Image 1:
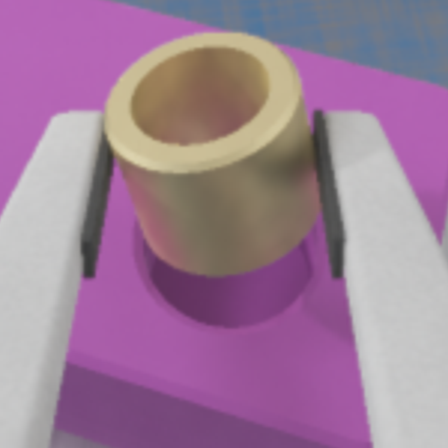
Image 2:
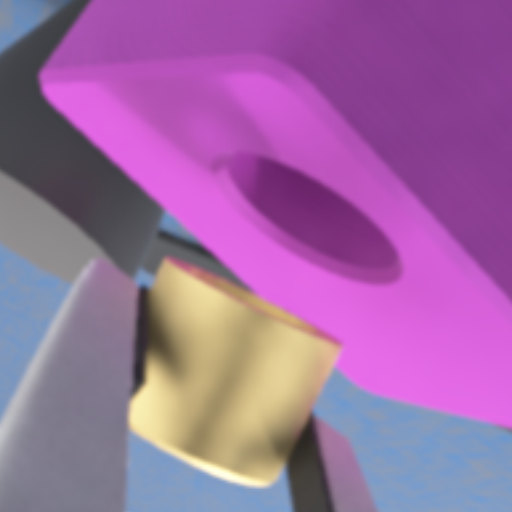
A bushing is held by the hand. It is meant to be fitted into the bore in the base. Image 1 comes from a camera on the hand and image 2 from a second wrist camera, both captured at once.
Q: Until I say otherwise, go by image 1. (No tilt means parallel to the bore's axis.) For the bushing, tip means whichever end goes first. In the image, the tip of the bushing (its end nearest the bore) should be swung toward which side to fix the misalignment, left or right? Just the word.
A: left
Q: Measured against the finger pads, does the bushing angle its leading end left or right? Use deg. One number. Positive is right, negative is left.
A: +11.5
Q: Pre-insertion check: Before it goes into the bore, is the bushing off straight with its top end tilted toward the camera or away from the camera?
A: Its top end is tilted 17.2° away from the camera.
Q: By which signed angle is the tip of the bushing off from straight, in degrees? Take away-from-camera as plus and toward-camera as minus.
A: -17.2°
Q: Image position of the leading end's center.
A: (230, 200)
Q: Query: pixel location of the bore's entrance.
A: (230, 237)
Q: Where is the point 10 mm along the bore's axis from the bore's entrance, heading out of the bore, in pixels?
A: (231, 203)
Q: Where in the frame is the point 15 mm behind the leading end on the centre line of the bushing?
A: (204, 108)
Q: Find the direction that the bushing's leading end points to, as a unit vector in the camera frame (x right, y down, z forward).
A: [0.20, 0.78, 0.60]
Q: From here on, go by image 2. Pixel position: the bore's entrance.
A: (305, 220)
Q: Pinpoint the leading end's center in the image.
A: (254, 301)
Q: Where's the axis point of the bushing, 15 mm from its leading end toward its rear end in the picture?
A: (194, 422)
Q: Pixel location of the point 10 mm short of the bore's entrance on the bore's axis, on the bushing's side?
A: (259, 293)
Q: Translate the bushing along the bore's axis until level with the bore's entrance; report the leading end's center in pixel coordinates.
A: (305, 220)
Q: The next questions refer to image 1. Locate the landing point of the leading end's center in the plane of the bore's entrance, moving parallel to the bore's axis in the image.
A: (230, 237)
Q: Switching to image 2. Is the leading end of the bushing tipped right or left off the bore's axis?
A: Left
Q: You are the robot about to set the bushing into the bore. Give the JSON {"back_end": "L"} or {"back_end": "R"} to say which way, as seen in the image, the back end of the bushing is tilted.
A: {"back_end": "R"}
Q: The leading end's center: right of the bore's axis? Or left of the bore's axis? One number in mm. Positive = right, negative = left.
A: 0
